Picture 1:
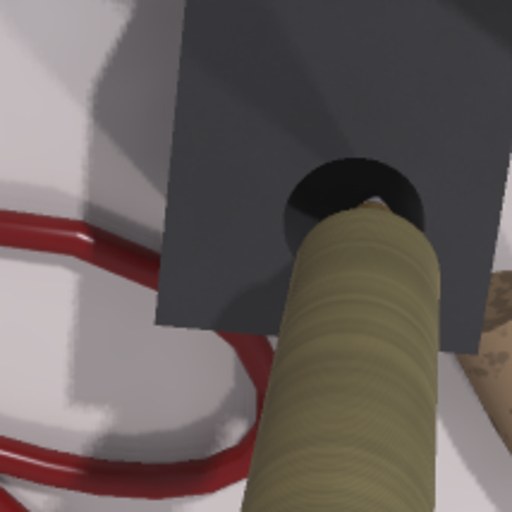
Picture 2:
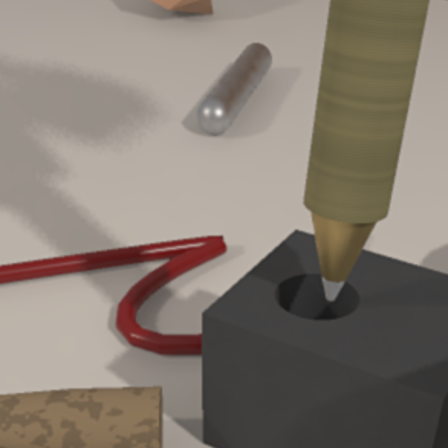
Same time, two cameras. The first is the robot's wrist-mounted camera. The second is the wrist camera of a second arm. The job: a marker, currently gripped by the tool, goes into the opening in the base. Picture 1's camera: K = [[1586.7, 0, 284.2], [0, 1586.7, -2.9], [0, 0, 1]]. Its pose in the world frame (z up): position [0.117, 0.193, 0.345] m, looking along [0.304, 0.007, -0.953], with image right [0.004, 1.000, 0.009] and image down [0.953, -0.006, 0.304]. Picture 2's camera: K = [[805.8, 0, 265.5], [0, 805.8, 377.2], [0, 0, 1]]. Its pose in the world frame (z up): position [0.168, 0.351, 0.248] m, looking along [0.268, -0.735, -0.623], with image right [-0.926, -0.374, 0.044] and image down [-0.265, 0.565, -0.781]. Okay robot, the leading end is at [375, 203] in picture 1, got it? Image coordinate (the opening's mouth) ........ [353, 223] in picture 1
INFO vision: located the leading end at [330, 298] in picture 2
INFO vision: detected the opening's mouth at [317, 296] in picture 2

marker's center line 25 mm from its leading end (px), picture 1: [364, 289]
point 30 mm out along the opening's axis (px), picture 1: [366, 335]
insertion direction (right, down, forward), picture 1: [-0.01, -0.30, 0.95]
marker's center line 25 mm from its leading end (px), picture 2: [348, 189]
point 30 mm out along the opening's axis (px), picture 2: [329, 170]
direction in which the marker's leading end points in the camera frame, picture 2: [-0.10, 0.83, 0.54]
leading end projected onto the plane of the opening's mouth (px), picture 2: [329, 306]
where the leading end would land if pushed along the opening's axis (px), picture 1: [374, 196]
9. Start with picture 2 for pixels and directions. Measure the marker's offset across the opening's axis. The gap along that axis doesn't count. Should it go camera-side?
No.
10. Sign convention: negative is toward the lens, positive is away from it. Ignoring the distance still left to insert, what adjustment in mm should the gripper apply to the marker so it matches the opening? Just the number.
3.7
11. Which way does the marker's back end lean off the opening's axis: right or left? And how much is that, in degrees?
3° right
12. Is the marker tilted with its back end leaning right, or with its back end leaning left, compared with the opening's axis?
right
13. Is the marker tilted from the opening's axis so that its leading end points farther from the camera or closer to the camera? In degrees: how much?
6° closer
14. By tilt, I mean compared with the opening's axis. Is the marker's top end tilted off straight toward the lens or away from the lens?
Away from the lens, 6 degrees.
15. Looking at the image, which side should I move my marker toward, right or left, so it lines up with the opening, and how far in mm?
Left, 3.0 mm
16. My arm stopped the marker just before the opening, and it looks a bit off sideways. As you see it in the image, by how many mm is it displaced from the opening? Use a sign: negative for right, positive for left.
-3.0 mm
